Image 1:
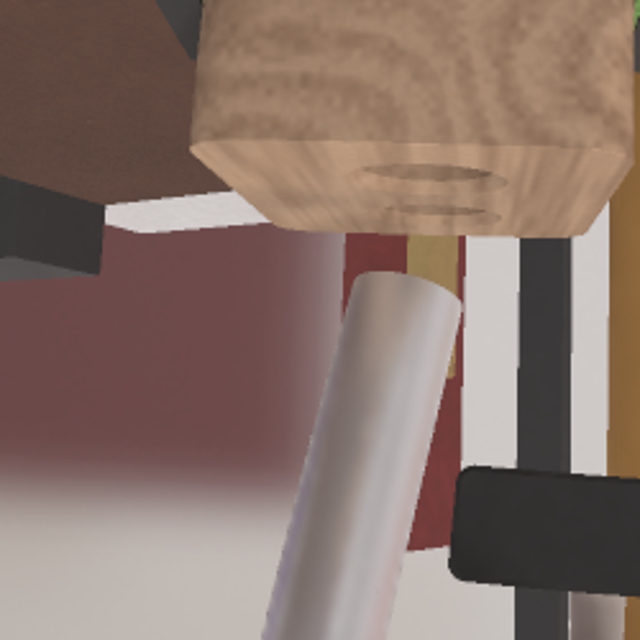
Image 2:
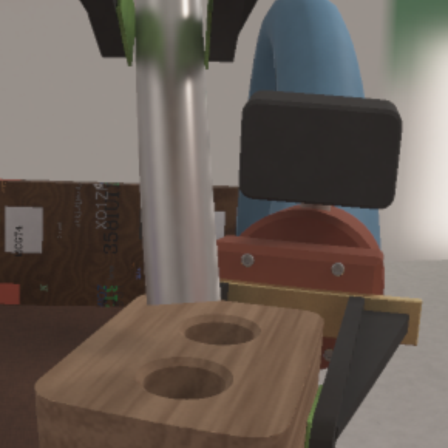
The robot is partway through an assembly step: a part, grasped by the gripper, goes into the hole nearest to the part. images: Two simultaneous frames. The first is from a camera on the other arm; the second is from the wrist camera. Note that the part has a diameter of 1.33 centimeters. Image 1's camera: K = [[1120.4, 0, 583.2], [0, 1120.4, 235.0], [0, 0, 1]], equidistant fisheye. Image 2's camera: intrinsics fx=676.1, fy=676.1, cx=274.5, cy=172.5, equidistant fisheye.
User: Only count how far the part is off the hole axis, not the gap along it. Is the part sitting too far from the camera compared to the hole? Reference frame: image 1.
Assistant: No

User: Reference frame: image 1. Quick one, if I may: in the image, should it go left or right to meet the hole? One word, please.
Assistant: right

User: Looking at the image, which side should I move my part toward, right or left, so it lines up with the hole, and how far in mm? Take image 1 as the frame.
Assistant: Right, 3.0 mm

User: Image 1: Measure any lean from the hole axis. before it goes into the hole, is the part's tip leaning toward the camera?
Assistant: no

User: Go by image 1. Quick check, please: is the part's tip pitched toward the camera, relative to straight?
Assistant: No

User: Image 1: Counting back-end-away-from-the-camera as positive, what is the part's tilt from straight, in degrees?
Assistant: -17 degrees

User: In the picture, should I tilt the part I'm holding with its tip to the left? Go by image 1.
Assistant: Yes

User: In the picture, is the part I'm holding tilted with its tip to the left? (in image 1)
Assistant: No
